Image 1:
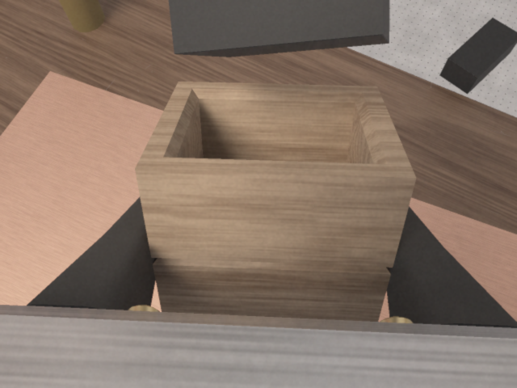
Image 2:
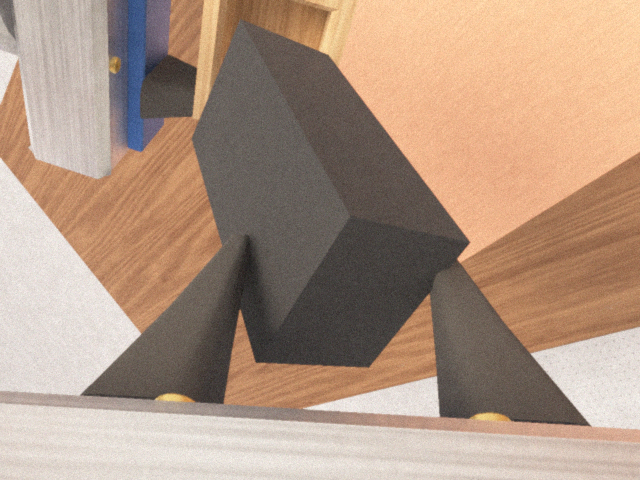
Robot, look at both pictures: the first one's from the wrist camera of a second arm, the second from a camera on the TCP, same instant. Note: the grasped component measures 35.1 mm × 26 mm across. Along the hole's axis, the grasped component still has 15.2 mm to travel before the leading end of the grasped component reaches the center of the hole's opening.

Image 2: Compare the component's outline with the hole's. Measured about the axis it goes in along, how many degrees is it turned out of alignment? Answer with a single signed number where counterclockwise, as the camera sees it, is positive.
-15 degrees
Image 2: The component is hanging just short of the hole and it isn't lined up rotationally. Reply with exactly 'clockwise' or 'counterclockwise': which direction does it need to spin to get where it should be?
counterclockwise
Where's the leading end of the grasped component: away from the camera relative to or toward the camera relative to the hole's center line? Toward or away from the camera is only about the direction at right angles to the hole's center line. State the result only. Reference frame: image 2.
away
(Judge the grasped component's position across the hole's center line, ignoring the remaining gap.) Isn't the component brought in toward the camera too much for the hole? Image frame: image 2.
No
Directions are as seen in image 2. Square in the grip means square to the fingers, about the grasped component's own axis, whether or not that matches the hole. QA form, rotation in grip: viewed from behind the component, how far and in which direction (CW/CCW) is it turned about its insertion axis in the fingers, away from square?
28° CW
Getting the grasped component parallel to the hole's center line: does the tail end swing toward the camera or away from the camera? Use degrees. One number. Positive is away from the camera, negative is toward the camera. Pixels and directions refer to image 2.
7
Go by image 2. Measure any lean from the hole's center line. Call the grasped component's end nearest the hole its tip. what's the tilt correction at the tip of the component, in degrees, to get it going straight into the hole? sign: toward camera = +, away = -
+7°
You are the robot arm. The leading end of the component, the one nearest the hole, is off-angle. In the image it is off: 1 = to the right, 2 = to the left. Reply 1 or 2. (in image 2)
2
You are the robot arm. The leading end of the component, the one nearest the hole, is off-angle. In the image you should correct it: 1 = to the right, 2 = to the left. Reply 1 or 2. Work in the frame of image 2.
1
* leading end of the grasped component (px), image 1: [289, 48]
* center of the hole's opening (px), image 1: [275, 120]
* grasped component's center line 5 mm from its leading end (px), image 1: [288, 20]
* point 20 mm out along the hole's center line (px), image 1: [278, 21]
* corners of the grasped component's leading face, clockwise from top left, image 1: [174, 54], [382, 34], [389, 43], [229, 57]
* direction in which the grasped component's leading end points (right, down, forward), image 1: [0.07, 0.96, 0.26]
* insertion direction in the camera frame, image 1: [0.00, 0.81, 0.59]
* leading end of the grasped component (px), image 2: [258, 97]
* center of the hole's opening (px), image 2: [268, 63]
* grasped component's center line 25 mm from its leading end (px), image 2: [283, 146]
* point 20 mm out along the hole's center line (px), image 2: [257, 98]
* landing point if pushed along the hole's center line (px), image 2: [266, 70]
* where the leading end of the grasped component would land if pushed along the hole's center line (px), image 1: [286, 121]
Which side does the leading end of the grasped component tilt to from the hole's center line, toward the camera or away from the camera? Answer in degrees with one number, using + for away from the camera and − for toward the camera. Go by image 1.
-21
